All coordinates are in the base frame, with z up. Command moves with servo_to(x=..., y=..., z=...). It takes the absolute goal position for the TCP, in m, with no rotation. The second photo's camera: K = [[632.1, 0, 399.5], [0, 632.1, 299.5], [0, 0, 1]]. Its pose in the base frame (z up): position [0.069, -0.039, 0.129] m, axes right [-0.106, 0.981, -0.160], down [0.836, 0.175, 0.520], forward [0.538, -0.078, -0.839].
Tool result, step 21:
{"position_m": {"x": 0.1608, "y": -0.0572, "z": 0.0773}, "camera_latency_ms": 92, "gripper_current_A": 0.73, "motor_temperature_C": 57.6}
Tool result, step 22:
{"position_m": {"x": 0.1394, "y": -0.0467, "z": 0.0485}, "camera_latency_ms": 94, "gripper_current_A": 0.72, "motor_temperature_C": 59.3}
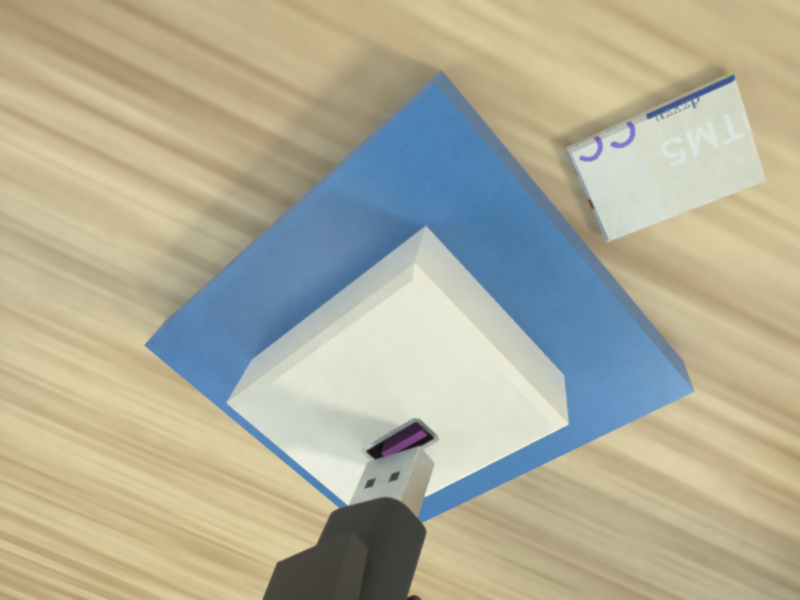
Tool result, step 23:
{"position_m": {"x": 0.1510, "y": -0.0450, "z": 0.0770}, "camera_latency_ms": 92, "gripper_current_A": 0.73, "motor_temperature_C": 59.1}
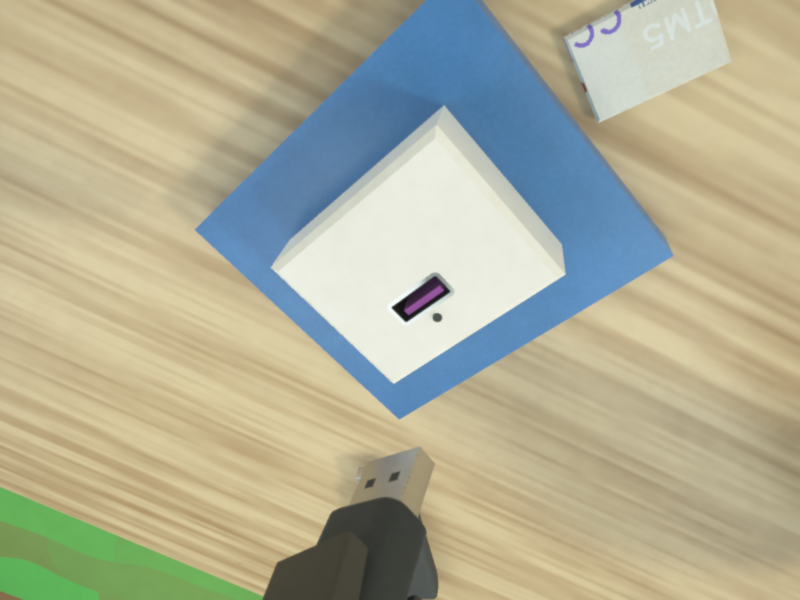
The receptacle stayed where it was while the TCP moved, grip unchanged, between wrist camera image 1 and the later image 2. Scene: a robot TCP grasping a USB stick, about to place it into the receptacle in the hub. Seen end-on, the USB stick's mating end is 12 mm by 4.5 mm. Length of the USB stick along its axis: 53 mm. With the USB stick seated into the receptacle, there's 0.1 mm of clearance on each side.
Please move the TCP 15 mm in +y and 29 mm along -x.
servo_to(x=0.1220, y=-0.0300, z=0.0770)

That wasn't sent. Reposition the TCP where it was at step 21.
servo_to(x=0.1608, y=-0.0572, z=0.0773)
